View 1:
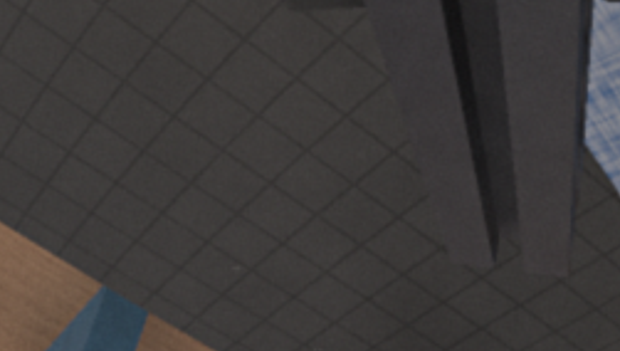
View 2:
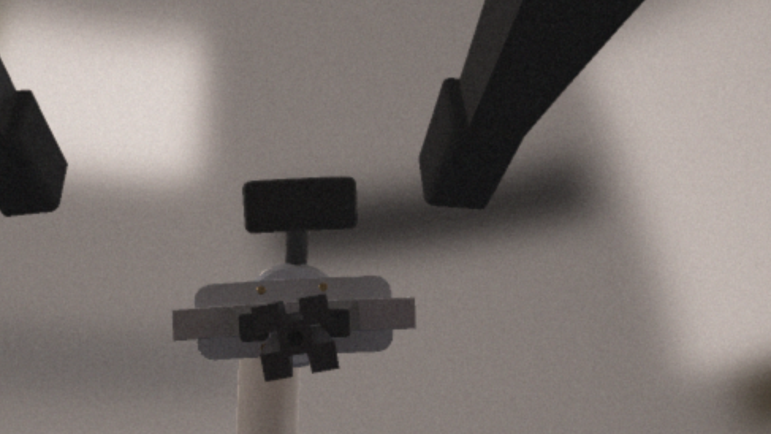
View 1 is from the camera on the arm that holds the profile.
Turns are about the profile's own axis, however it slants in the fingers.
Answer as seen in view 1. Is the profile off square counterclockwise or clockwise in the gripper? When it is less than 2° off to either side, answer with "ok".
clockwise

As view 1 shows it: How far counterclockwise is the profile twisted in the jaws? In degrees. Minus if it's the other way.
-8
